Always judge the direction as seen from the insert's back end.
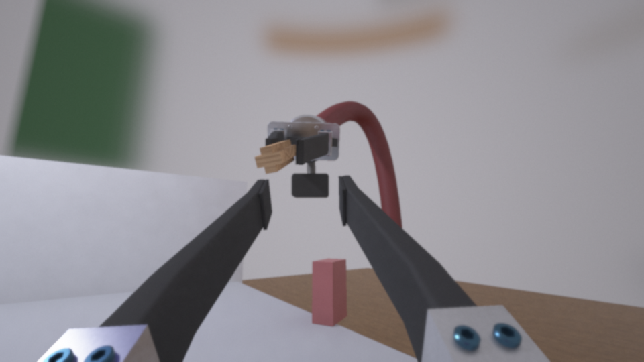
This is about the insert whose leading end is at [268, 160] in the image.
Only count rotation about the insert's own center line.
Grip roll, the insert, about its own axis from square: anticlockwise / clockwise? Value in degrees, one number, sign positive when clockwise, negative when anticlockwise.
13.4
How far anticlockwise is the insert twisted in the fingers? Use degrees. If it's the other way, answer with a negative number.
-13.4
